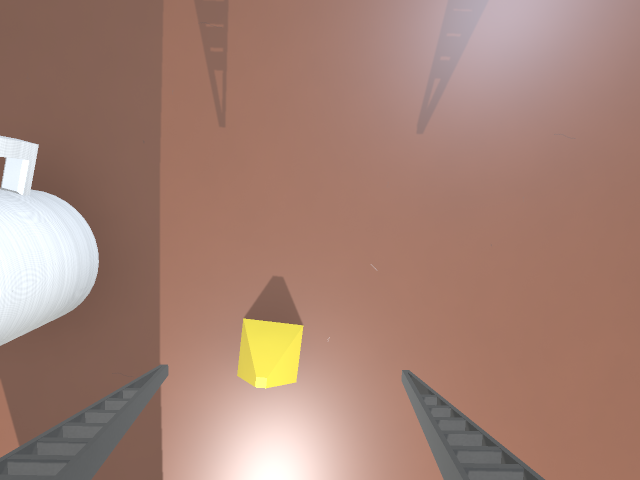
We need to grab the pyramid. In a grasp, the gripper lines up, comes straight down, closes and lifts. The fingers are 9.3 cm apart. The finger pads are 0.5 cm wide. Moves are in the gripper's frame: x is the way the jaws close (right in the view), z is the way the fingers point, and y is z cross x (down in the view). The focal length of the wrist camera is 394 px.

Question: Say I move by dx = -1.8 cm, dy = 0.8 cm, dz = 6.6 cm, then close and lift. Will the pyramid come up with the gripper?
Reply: No

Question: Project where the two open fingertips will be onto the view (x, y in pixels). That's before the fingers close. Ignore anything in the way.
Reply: [180, 331] and [344, 335]

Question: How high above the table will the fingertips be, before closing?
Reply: 2.3 cm

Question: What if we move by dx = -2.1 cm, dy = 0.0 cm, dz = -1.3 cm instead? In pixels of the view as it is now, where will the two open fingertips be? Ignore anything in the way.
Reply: [98, 383] and [353, 389]

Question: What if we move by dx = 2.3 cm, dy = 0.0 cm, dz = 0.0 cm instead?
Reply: [227, 371] and [459, 376]

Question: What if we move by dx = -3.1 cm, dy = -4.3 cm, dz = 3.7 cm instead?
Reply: [130, 248] and [325, 253]

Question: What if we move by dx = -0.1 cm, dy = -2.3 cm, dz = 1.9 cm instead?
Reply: [181, 300] and [392, 305]

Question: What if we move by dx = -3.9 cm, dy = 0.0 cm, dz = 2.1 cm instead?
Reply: [96, 346] and [304, 351]

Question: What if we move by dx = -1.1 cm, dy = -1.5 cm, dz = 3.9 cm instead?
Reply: [174, 304] and [363, 309]

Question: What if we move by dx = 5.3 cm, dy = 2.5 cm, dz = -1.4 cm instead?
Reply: [300, 453] and [548, 458]
